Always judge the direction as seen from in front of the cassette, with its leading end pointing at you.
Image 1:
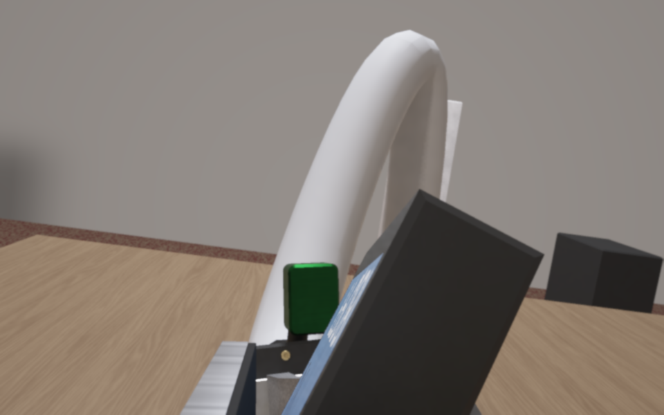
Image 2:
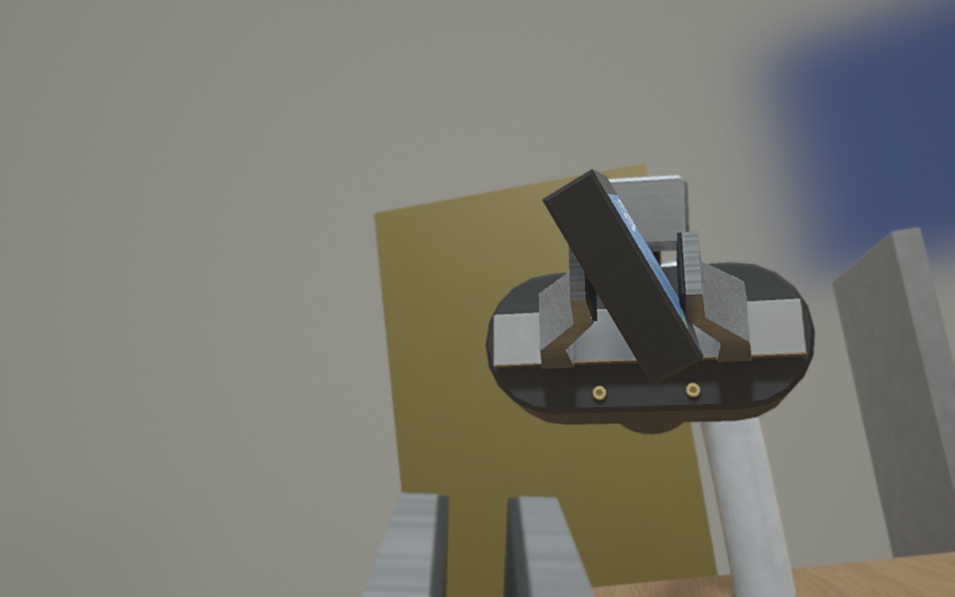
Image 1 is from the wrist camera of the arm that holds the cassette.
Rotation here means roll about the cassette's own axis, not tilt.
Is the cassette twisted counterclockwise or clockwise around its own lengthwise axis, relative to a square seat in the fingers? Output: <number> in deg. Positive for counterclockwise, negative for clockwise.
+26.6

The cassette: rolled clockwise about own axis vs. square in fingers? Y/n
No
